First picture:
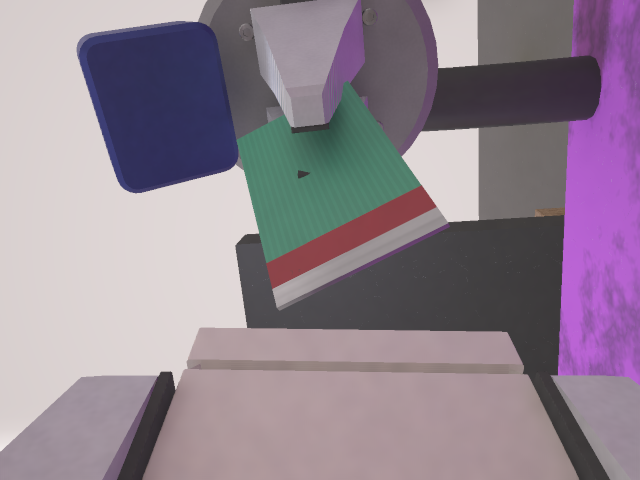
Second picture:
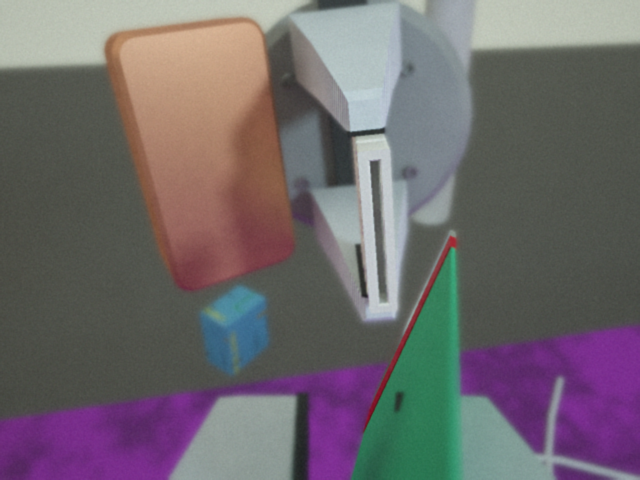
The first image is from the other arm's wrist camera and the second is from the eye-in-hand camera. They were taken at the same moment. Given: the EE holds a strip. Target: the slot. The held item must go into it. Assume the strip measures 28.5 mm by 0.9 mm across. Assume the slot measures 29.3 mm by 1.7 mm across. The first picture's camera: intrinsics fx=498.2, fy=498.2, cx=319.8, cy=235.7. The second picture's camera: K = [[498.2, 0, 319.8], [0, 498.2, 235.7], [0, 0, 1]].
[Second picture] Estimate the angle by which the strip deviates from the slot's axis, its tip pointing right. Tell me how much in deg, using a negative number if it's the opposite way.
10.0
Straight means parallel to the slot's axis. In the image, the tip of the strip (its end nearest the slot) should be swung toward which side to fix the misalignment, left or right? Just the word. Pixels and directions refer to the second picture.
left
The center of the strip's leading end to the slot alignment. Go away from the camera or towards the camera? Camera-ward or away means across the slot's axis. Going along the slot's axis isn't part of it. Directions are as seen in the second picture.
towards
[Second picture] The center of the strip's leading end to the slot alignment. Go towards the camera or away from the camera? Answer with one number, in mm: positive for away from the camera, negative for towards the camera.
-2.7
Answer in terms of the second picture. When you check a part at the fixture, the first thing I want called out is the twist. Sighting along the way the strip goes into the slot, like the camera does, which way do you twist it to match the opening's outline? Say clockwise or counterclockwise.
counterclockwise
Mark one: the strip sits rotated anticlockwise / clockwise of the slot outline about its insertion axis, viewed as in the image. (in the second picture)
clockwise
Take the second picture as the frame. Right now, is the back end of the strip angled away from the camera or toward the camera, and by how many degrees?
Toward the camera, 17.4 degrees
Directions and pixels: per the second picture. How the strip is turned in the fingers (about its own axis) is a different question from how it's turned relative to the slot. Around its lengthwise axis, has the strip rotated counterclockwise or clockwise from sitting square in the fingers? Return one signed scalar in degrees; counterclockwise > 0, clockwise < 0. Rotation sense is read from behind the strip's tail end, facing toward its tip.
-20.5
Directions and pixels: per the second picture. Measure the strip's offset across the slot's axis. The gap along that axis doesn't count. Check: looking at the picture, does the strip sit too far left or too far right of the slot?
Too far right
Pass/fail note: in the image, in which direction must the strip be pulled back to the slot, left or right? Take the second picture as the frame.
Left
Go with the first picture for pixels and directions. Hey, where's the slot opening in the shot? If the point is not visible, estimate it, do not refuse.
(351, 349)
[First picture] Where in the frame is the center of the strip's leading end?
(362, 267)
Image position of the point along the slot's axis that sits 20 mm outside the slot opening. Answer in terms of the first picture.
(347, 257)
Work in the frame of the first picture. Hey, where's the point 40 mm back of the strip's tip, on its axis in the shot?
(303, 137)
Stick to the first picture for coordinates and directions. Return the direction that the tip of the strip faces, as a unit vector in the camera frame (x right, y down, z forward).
[0.24, 0.63, -0.74]
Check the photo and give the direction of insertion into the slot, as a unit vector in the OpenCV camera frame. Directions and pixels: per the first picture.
[-0.02, 0.46, -0.89]
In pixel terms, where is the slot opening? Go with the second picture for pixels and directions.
(379, 238)
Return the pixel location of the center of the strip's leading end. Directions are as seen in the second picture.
(412, 318)
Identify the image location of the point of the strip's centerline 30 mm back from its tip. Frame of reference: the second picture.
(387, 443)
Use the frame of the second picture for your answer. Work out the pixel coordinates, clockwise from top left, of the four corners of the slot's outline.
(369, 161), (379, 160), (388, 304), (379, 304)
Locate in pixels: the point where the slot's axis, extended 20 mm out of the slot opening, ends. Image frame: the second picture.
(393, 300)
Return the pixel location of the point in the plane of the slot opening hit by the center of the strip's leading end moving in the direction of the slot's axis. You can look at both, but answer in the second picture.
(393, 248)
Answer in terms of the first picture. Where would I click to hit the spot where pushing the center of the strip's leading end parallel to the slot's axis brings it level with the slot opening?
(372, 367)
